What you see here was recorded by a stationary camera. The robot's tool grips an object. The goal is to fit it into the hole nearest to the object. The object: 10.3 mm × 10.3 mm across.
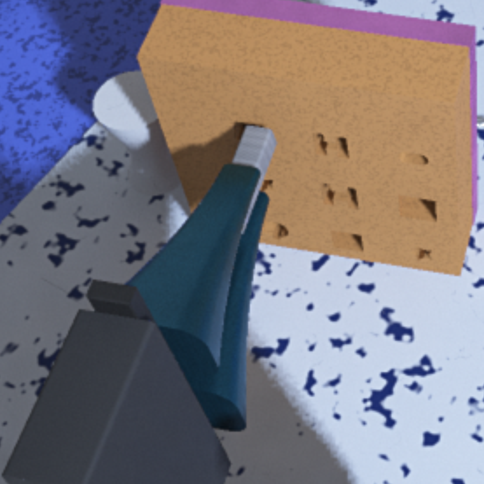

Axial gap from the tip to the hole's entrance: 4 mm

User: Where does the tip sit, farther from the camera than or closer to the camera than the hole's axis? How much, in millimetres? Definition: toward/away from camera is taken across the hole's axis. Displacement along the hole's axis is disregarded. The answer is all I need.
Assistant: 9 mm closer
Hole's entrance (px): (249, 133)
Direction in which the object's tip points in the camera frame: [0.24, -0.83, 0.50]
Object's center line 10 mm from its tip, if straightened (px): (253, 155)
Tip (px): (261, 134)

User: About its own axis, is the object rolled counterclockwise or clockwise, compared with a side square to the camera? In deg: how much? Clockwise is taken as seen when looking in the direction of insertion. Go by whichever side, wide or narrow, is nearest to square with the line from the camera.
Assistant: 24° counterclockwise
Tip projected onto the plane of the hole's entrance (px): (265, 125)

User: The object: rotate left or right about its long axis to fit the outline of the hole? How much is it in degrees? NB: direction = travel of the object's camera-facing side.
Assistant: 3° right
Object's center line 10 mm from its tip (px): (252, 157)

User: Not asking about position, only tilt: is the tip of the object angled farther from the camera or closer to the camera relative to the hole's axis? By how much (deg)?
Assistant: 6° closer
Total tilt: 6°
